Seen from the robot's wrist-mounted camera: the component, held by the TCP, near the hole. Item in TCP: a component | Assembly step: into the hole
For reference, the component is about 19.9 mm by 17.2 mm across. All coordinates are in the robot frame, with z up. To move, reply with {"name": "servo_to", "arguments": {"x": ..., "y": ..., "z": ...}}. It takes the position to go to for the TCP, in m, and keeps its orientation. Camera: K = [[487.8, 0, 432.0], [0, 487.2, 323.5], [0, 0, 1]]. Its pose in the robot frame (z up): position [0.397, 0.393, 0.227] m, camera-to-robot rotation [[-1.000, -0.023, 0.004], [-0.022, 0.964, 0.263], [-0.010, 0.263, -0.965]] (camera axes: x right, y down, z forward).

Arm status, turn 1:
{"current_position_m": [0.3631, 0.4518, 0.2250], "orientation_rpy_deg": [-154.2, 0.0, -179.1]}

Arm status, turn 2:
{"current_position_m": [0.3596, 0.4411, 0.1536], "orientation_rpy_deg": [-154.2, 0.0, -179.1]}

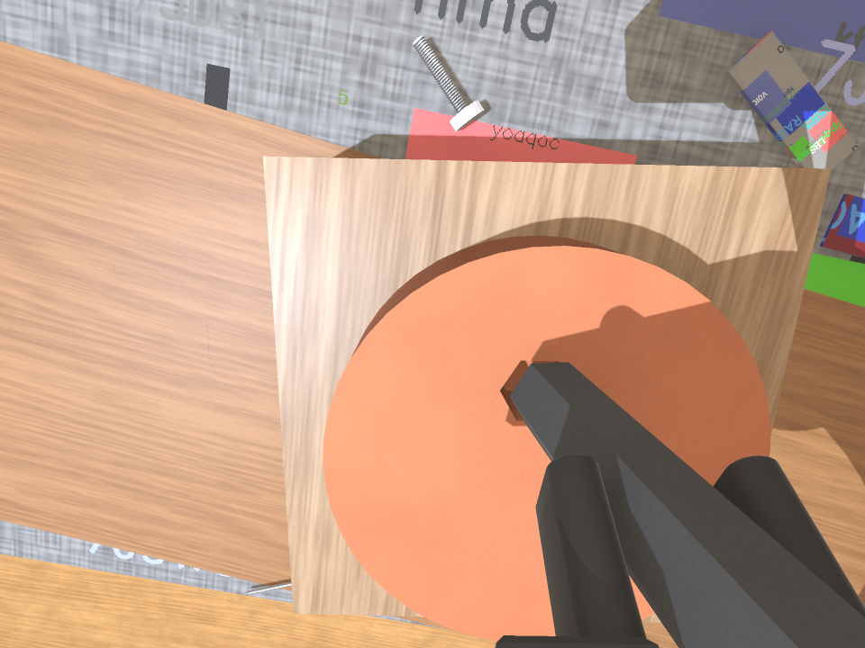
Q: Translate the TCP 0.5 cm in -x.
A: {"name": "servo_to", "arguments": {"x": 0.3546, "y": 0.4411, "z": 0.1536}}
